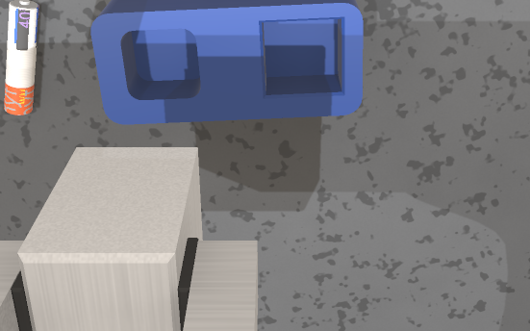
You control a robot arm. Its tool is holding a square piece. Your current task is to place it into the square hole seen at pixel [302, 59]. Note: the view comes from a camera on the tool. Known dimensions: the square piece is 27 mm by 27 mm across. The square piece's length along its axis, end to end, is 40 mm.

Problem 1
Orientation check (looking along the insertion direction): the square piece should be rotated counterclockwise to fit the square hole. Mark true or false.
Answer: True

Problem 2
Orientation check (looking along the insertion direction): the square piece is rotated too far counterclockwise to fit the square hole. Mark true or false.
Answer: False

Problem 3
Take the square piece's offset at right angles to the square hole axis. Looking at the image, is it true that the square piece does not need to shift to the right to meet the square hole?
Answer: No

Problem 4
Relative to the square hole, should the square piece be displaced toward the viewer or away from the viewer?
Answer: Toward the viewer

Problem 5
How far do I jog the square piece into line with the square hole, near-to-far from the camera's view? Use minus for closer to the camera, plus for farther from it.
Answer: -4.8 mm

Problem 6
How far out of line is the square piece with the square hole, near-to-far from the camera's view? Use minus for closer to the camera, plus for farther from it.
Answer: +4.8 mm
